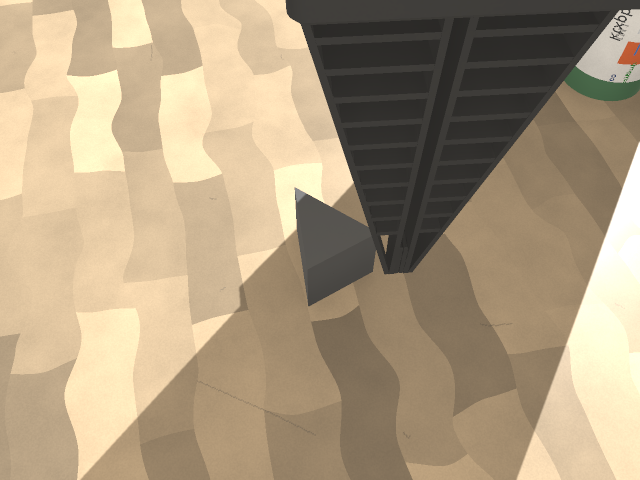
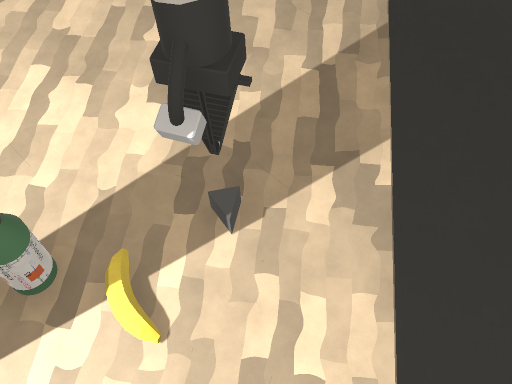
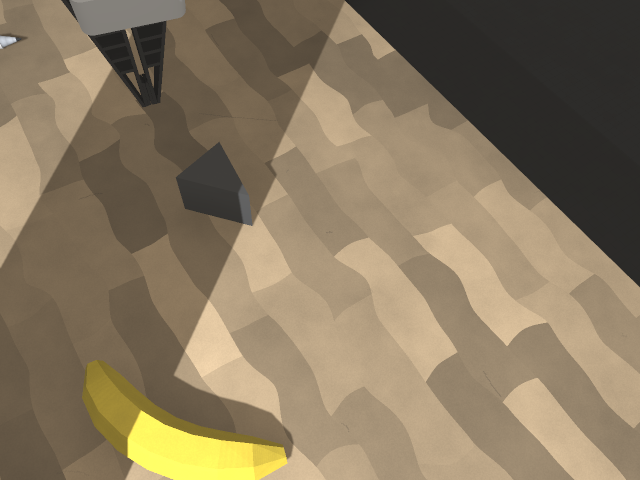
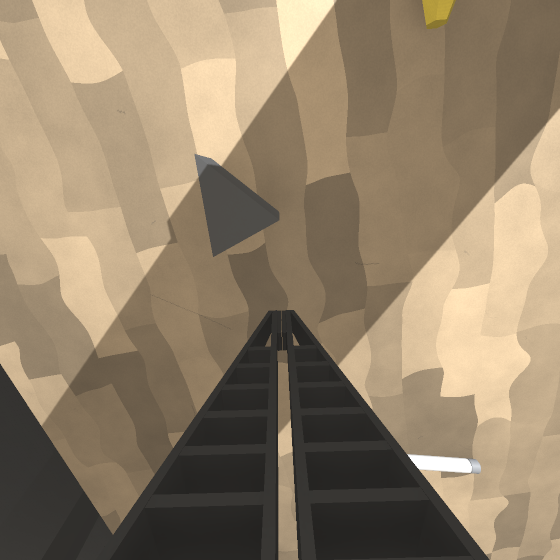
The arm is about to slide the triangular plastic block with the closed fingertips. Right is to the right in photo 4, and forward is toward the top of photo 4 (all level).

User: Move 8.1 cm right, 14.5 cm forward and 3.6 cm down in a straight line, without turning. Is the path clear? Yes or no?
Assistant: Yes
